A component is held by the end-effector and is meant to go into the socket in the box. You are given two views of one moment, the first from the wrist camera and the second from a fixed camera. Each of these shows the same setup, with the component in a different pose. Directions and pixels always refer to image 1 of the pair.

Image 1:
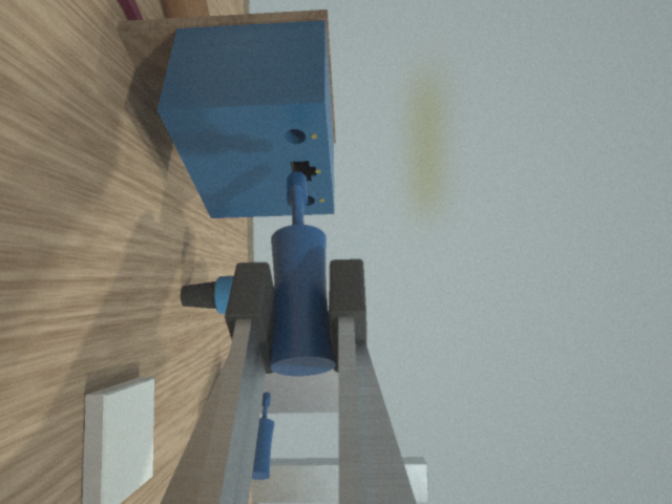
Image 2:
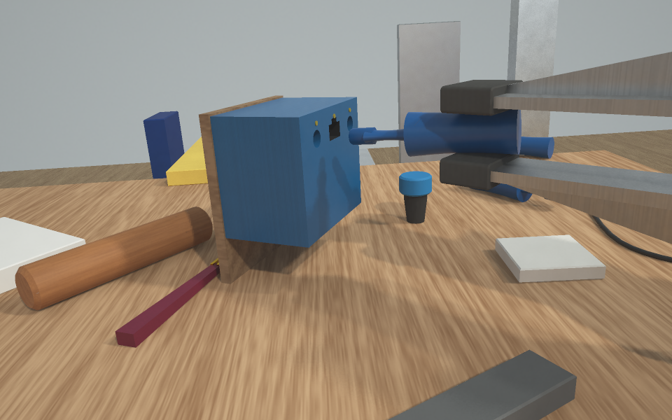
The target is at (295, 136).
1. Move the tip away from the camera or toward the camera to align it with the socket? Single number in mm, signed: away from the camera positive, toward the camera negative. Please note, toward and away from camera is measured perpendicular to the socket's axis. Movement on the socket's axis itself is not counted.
-6

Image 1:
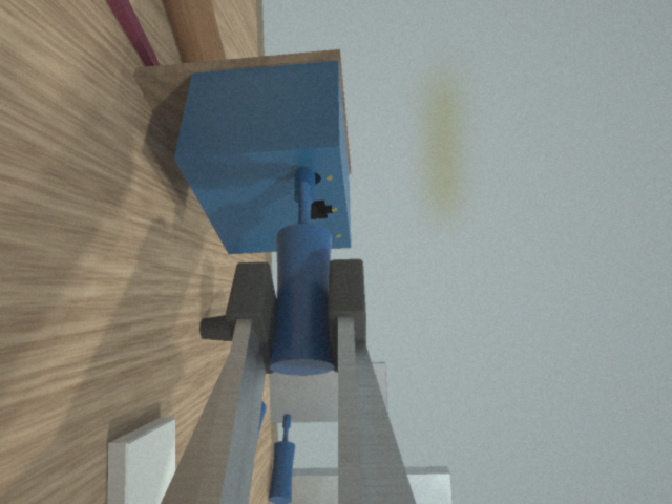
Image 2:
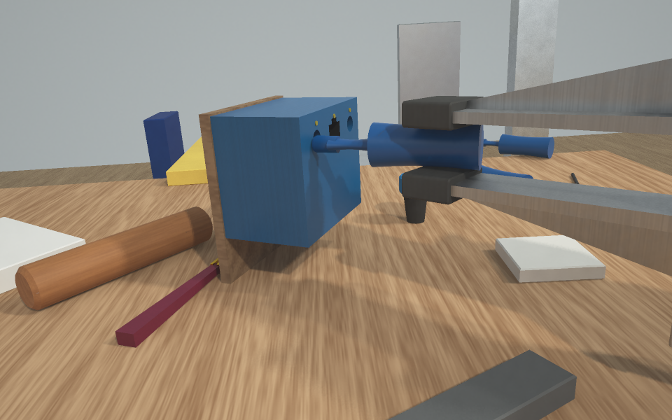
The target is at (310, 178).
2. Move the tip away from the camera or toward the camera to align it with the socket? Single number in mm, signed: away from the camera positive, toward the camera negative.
3

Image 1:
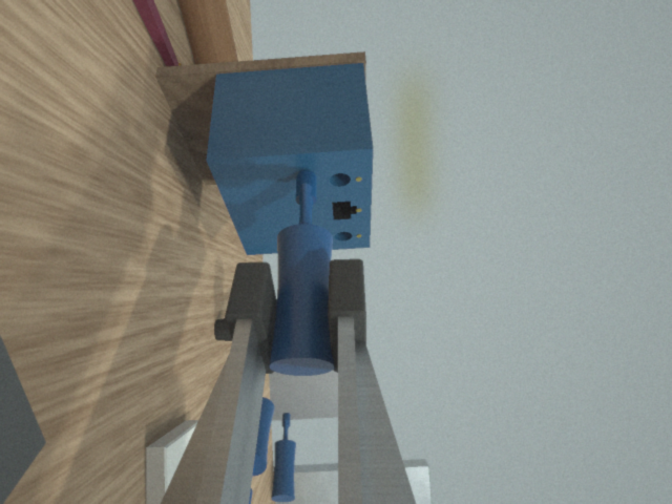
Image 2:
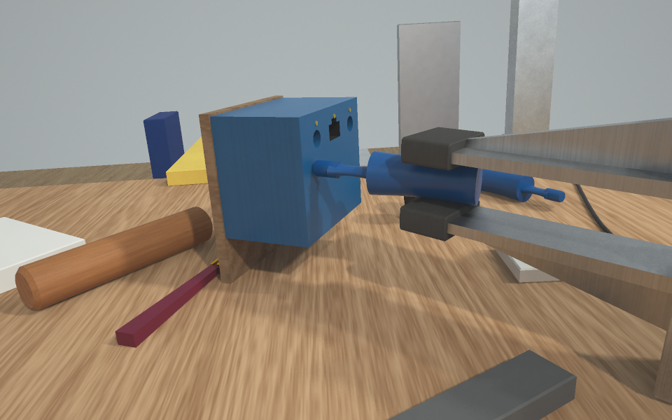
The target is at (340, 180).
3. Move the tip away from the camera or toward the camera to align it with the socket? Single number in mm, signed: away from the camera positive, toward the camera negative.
4

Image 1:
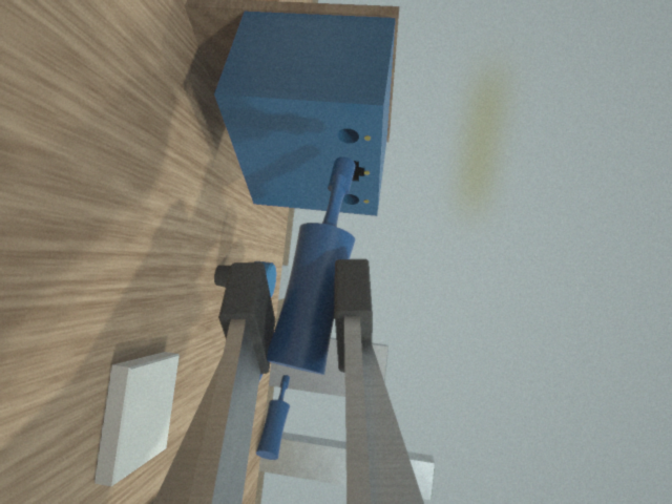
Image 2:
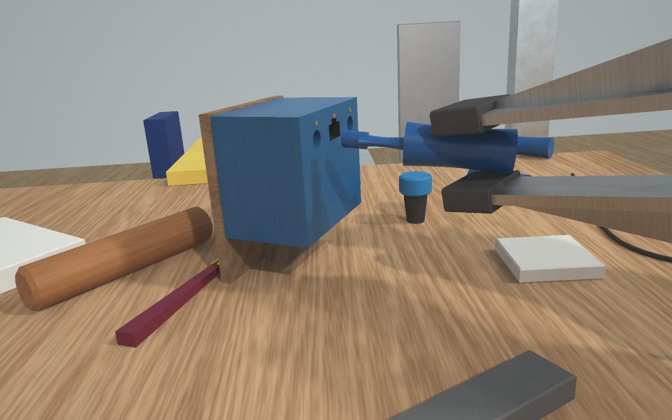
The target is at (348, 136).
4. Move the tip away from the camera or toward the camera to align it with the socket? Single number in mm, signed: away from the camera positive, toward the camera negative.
2
